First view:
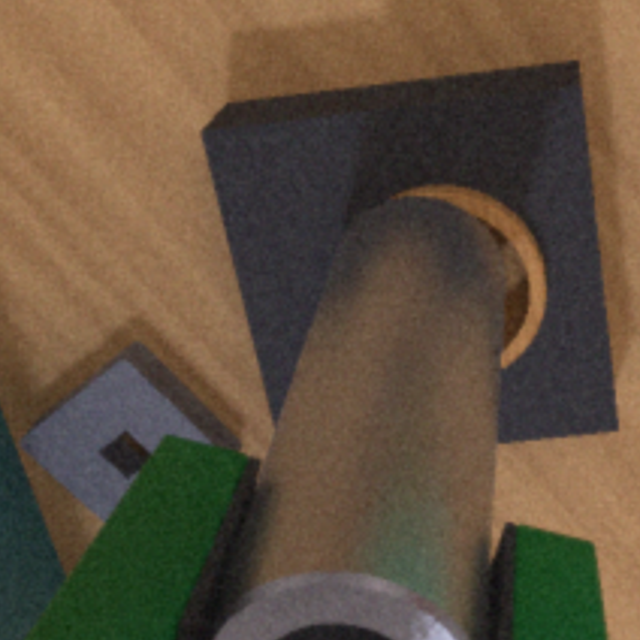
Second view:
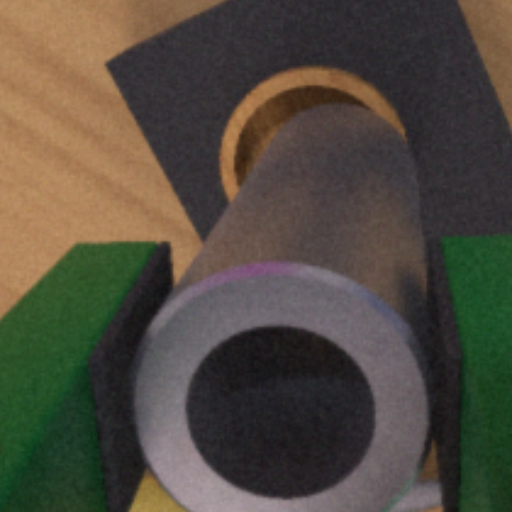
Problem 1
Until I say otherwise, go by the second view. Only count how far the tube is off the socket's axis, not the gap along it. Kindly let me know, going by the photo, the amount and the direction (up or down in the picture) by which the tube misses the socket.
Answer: Down, 2.3 mm

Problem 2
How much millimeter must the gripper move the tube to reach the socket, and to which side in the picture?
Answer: 4.3 mm to the left

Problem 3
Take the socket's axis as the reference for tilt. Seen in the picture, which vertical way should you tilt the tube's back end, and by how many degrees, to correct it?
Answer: Down, 3°

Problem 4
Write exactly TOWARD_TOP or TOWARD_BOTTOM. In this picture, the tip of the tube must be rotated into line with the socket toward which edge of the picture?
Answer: TOWARD_TOP
